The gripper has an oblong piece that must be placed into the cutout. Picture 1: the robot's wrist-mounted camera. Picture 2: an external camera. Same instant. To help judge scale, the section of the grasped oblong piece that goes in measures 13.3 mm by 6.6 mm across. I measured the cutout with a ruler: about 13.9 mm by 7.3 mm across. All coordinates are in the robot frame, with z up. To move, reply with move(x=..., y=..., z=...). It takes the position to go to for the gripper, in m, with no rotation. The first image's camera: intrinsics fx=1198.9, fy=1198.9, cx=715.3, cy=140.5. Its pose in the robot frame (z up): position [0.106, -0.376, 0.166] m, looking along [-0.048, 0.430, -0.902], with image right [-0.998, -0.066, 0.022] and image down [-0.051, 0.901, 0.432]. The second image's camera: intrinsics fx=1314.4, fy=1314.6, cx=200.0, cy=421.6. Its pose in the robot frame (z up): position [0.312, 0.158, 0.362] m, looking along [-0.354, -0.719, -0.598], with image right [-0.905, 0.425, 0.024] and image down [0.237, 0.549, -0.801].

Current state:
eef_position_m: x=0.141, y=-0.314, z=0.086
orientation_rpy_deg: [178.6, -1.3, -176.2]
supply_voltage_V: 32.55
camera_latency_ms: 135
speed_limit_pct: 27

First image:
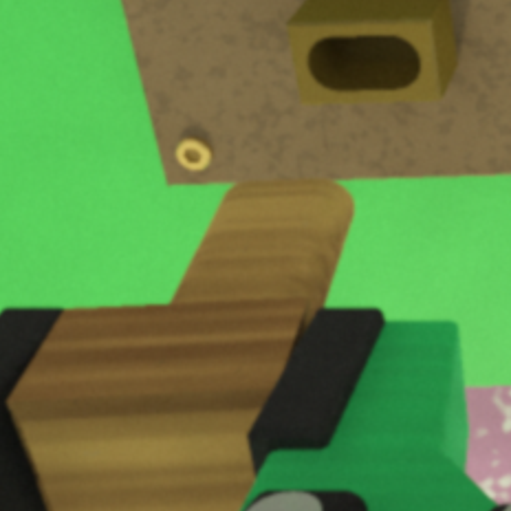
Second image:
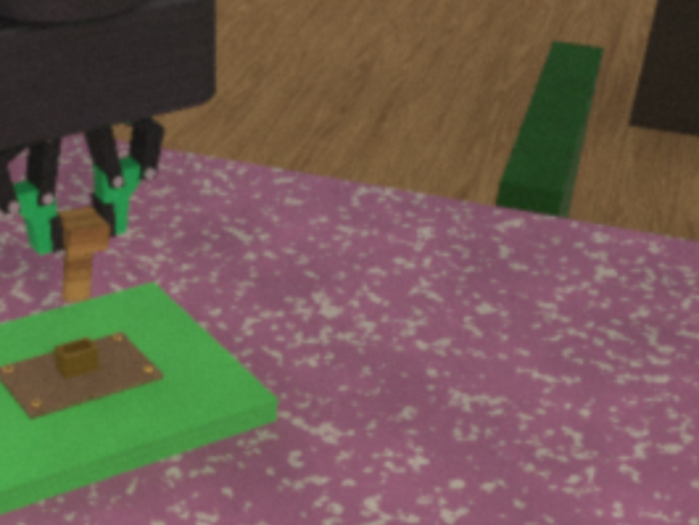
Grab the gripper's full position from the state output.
x=0.141, y=-0.314, z=0.086
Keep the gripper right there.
move(x=0.141, y=-0.314, z=0.086)
